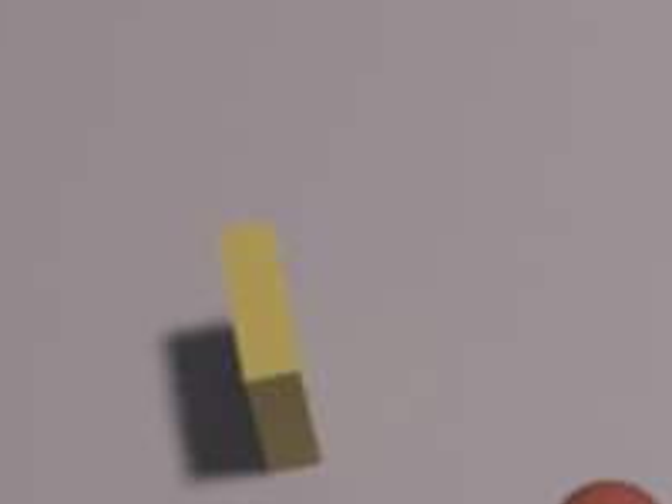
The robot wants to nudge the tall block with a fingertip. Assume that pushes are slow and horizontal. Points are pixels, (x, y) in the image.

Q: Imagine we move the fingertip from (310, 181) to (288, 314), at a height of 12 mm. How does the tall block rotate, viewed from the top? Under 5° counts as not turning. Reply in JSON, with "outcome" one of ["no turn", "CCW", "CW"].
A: {"outcome": "no turn"}
